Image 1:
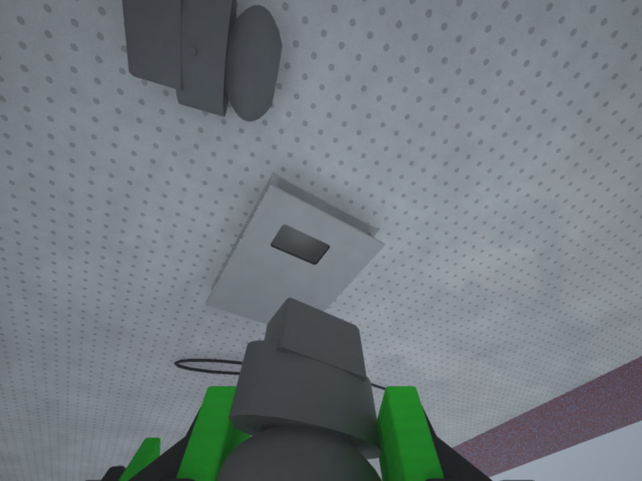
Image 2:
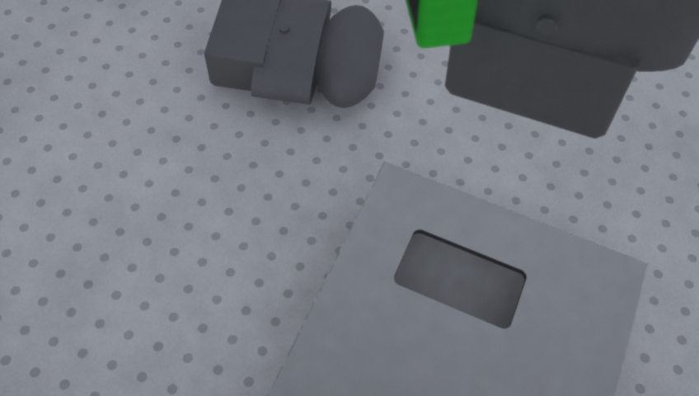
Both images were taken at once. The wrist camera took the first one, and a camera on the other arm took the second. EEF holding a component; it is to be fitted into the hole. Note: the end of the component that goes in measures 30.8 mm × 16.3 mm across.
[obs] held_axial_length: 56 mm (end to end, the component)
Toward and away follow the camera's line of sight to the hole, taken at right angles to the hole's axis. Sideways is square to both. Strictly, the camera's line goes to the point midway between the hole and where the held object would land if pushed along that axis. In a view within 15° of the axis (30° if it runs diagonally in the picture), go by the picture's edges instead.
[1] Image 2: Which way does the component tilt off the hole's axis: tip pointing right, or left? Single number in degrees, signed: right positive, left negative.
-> 4
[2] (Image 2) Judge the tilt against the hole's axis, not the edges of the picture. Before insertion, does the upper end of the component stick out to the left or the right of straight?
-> left
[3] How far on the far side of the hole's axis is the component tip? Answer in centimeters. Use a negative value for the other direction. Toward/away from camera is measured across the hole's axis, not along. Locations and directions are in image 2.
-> 1.22
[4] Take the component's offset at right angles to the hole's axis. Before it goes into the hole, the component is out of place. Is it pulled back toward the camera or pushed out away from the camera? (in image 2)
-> Pushed out
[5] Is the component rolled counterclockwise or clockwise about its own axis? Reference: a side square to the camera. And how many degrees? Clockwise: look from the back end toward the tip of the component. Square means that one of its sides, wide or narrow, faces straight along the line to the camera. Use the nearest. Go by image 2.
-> Clockwise, 4°
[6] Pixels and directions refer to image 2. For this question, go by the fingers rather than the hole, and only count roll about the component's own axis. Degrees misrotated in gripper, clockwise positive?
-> +32°
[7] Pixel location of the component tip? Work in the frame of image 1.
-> (313, 324)
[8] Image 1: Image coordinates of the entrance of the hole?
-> (300, 245)
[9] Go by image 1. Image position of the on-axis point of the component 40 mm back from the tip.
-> (311, 459)
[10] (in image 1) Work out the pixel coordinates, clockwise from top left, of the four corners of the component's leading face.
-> (288, 296), (357, 326), (334, 347), (269, 322)
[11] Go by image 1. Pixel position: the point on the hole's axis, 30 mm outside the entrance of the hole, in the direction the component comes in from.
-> (301, 281)
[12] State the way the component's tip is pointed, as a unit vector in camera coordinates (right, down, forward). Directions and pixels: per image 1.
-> [0.00, -0.54, 0.84]
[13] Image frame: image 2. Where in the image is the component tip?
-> (532, 86)
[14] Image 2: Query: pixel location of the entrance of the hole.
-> (460, 277)
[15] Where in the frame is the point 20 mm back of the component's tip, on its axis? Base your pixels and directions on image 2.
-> (556, 7)
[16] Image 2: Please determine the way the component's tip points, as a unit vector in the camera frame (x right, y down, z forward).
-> [0.04, 0.51, 0.86]
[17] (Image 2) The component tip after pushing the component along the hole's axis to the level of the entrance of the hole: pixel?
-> (468, 237)
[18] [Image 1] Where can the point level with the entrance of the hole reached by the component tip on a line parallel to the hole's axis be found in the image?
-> (308, 229)
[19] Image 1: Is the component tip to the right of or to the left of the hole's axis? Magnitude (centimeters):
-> Right, 0.48 cm
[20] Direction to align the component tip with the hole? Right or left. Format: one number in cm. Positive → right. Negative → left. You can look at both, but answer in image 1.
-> -0.48
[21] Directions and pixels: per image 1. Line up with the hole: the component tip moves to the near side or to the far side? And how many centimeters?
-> Far side, 1.15 cm
